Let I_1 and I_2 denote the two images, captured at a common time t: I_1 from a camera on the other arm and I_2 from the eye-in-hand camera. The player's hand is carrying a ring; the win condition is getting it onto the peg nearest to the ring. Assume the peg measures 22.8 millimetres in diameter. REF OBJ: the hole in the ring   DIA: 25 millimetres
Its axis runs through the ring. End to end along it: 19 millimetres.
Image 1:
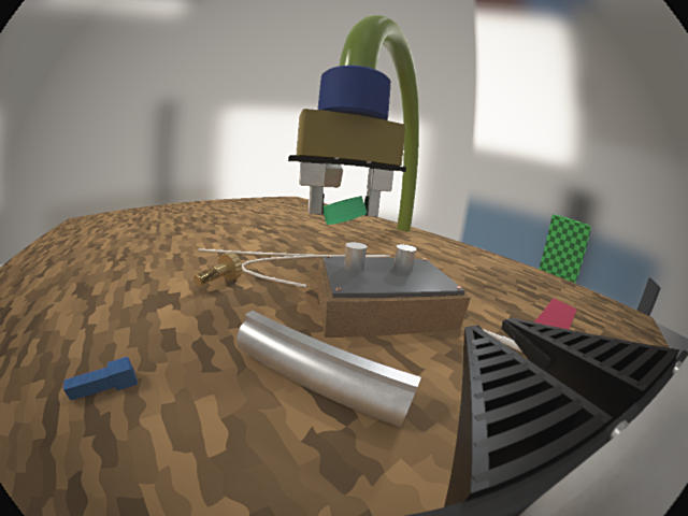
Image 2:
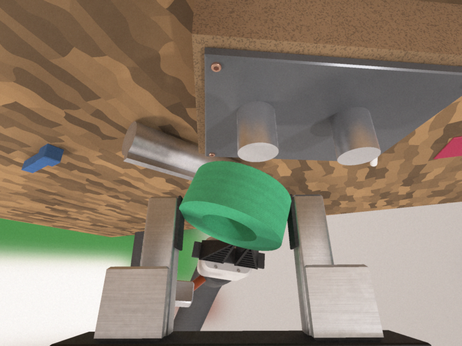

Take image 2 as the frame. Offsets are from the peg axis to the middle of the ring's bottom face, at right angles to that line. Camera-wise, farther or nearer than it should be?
Nearer

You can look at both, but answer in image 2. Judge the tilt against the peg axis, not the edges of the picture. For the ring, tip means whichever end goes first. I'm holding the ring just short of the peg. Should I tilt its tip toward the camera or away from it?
Toward the camera.

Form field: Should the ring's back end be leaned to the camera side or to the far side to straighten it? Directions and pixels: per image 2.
The back end should be leaned 10° to the far side.

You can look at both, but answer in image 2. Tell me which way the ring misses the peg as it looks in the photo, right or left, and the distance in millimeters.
Left, 9 millimeters

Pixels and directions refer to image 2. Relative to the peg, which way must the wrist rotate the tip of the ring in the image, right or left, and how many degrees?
Left, 19 degrees
